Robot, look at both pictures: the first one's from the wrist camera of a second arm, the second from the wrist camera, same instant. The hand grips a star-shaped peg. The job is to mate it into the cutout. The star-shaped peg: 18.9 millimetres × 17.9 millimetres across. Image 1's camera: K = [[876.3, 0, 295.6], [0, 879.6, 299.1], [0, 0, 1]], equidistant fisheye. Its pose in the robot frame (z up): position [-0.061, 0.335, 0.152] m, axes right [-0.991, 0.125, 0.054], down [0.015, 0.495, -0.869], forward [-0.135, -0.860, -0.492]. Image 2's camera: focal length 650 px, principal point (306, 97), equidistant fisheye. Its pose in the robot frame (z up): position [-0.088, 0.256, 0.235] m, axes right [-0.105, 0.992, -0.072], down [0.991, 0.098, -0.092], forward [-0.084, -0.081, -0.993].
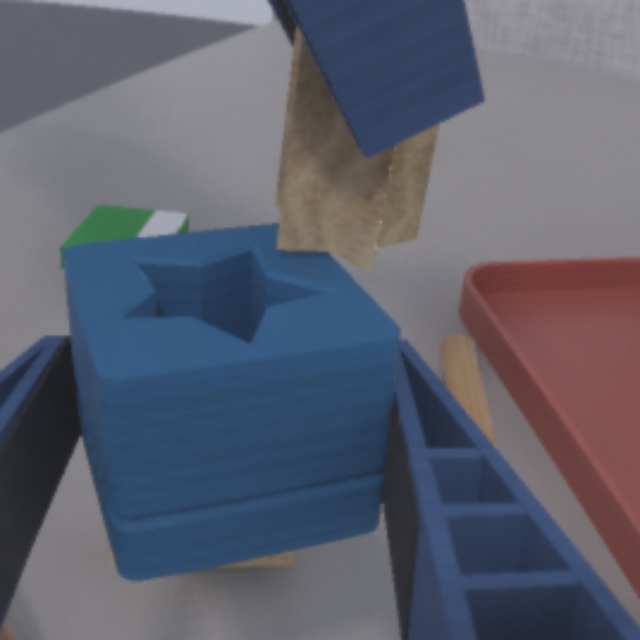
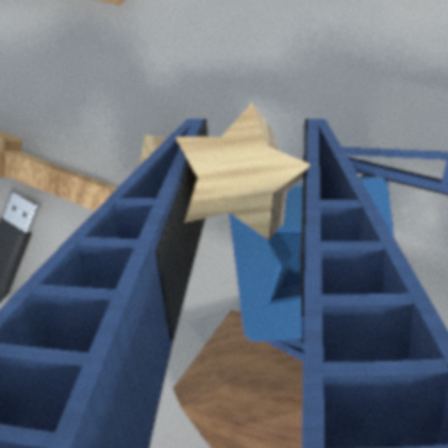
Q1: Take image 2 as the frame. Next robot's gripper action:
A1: Swing the star-shaped peg's tail end 6.5° left and 3.1° toward the bottom of the picture, pivoting on its tip. Move the star-shaped peg 10.3 mm right and 17.0 mm toward the bottom of the picture. Then guide it straight in.
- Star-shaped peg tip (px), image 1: (339, 232)
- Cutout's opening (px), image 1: (216, 286)
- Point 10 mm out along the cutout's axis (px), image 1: (216, 202)
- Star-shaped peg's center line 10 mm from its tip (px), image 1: (350, 158)
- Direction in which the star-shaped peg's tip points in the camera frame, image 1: [-0.12, 0.84, 0.53]
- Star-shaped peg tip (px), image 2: (262, 178)
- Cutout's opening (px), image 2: (314, 262)
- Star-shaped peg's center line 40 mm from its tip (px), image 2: (239, 173)
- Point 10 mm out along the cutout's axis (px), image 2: (308, 271)
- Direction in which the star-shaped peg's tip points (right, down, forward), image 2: [0.01, 0.14, 0.99]
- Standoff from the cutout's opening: 1.3 mm
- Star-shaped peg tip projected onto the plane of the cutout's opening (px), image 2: (263, 178)
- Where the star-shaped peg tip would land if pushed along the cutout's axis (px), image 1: (338, 241)
